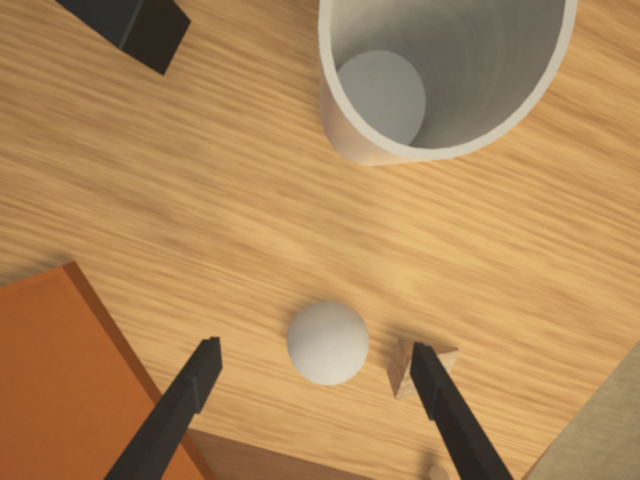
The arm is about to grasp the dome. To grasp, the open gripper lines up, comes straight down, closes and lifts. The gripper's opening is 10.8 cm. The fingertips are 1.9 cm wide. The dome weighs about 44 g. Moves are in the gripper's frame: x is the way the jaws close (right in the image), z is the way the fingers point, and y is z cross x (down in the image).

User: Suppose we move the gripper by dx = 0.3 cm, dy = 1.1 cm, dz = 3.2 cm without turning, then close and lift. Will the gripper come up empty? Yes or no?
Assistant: Yes
